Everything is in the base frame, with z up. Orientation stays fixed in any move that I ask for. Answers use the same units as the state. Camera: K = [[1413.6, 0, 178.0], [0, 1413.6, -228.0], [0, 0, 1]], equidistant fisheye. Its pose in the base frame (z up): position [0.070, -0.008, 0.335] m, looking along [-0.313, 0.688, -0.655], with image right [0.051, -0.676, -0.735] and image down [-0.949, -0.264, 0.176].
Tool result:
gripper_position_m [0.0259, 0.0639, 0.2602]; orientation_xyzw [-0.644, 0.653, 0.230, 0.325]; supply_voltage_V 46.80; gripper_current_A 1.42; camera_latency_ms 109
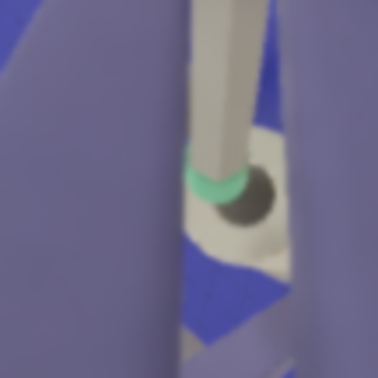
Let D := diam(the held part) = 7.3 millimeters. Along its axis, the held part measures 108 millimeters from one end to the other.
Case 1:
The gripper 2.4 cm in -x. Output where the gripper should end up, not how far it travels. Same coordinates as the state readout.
[0.0019, 0.0639, 0.2602]
